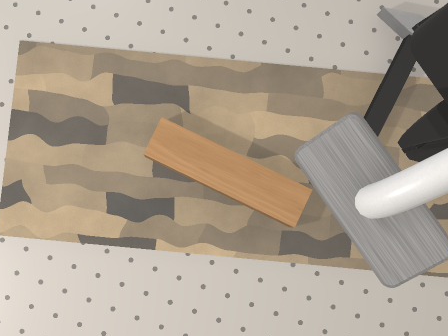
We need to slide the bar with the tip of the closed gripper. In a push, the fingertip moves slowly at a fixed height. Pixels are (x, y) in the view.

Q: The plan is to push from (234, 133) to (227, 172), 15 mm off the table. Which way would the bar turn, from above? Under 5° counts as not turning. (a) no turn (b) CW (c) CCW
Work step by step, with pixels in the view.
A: In the view, it goes mostly down.
The center of mass is at (226, 173).
The push's line passes through the center of mass.
Pushing down, through the center of mass, slides it with almost no turn.
Answer: a
